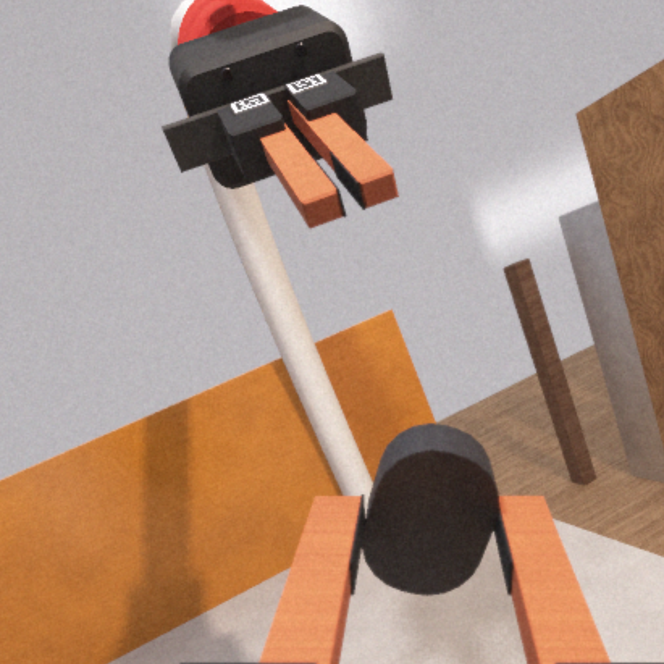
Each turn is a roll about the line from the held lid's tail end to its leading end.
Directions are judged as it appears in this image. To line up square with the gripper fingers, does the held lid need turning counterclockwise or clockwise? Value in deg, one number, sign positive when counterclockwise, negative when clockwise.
+17.0
